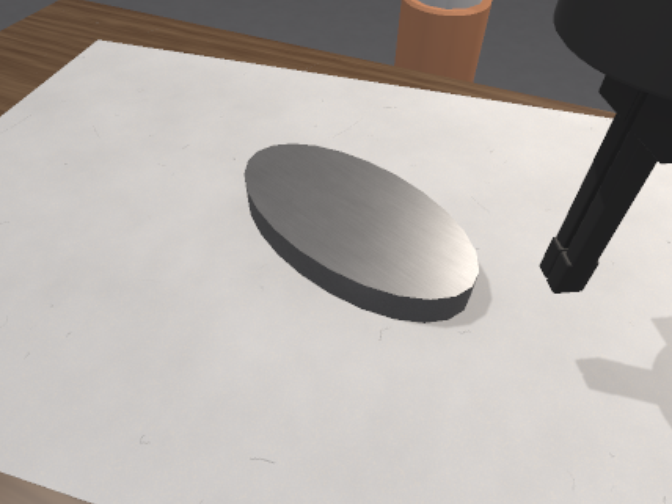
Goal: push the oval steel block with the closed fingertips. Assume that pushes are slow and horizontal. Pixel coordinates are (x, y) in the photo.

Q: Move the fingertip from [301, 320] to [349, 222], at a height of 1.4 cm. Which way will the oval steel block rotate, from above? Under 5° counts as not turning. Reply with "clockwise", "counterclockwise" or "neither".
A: neither
